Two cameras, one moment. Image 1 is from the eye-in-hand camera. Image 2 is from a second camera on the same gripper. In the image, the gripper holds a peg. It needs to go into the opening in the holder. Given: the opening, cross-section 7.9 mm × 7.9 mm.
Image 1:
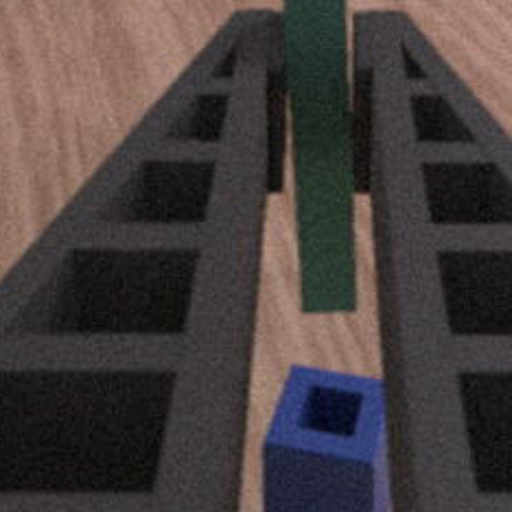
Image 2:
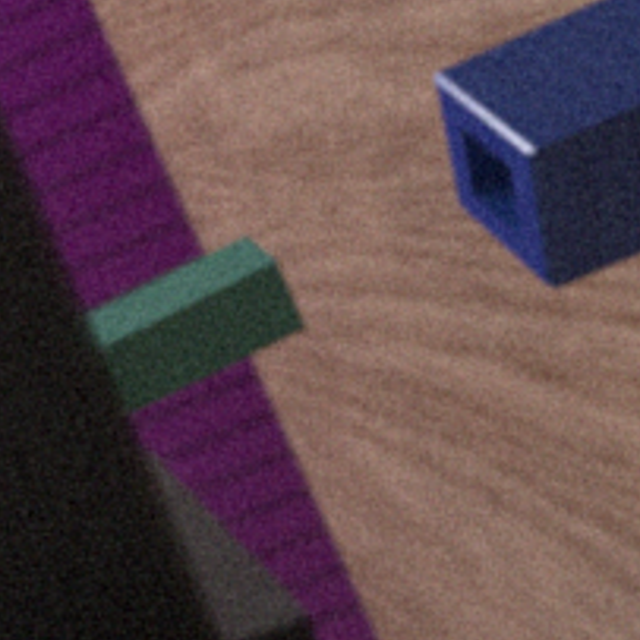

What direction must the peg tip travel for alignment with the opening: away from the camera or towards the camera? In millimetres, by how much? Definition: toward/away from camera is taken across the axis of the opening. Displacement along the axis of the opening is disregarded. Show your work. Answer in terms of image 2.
Image 2: tip at (275, 281), opening at (490, 181)
Image 1: tip at (329, 293), opening at (330, 410)
Let g be the gap along the axis, d the offset away from image 2's camera, and s the offset downward in image 2
s ≈ 0.6 mm
In image 2 it looks 18.7 mm out along the axis: 0.95 g + 0.32 d = 18.7
In image 1 it looks -0.4 mm across the axis (right is positive): -0.47 d - 0.88 s = -0.4
Solving: g = 19.8 mm, d = -0.3 mm
=> 0.3 mm away

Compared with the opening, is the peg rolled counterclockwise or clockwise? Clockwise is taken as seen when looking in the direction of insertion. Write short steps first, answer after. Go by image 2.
Across its tip, its midline runs from (261, 247) to (290, 313)
Matched to the opening, that would run from (265, 251) to (286, 309)
So it's rolled about 13° counterclockwise
=> counterclockwise
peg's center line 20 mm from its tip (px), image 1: (323, 163)
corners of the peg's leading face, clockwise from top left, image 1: (302, 276), (356, 274), (358, 312), (301, 314)
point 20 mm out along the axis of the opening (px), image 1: (332, 289)
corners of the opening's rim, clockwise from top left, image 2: (459, 125), (510, 166), (521, 238), (472, 194)
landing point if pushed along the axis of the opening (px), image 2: (494, 186)
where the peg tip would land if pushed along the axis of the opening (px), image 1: (328, 412)
